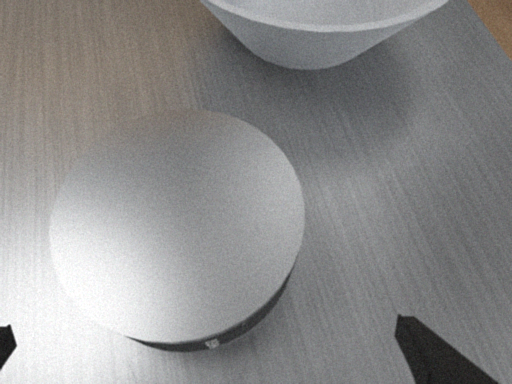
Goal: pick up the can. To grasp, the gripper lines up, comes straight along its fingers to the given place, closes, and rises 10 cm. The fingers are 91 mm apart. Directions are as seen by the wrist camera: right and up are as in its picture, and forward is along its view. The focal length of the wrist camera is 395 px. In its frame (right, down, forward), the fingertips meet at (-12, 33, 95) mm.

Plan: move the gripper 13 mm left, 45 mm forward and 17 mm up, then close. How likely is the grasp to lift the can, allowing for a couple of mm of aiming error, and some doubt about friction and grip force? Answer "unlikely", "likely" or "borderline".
likely

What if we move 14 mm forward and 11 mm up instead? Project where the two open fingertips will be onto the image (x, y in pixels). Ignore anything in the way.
(45, 275) and (378, 267)

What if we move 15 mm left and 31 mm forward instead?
(25, 299) and (313, 292)

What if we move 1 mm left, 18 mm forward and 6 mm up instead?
(49, 291) and (368, 283)

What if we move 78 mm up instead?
(14, 4) and (395, 2)

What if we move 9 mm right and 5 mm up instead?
(54, 314) and (434, 305)
